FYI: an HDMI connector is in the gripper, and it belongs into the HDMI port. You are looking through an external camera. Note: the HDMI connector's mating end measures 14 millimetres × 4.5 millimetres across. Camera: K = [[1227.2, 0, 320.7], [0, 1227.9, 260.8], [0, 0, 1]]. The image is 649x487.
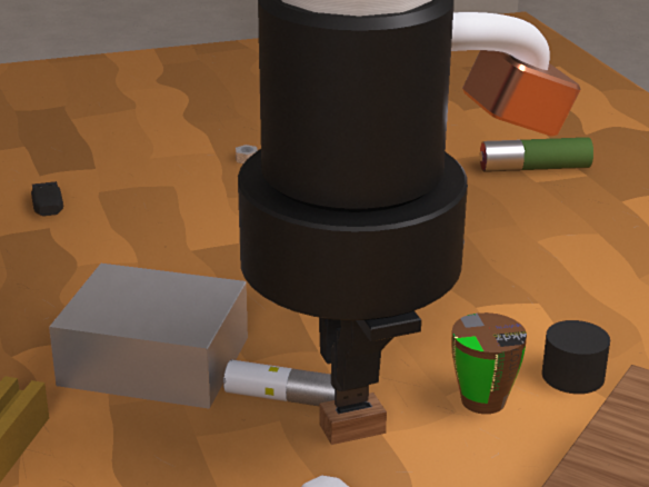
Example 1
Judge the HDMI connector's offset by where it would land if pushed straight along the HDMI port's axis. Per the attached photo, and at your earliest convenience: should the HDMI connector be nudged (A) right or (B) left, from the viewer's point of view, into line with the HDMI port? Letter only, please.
A
